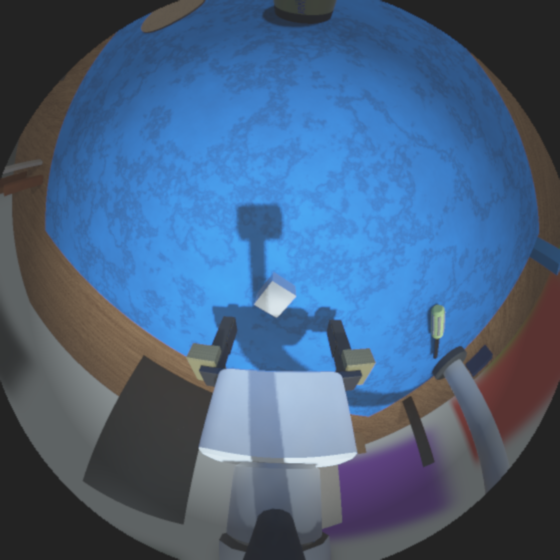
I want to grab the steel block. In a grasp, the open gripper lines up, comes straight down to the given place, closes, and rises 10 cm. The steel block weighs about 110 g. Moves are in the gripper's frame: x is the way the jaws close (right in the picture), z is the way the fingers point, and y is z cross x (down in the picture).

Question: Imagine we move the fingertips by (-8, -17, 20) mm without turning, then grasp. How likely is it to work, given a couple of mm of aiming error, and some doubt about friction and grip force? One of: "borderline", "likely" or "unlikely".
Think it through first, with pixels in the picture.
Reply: Open fingertips: (231, 295) and (318, 298)
Their height above the table: 10 mm
Way in: clear.
The fingers overlap it by 8 mm from their tips.
Width at the pads: 37 mm
Once gripped, the pads press on it head-on.
Weight: about 110 g
Center of mass: (275, 295), 2 mm horizontally from the middle of where it's gripped
The pads can hold that.
Answer: likely
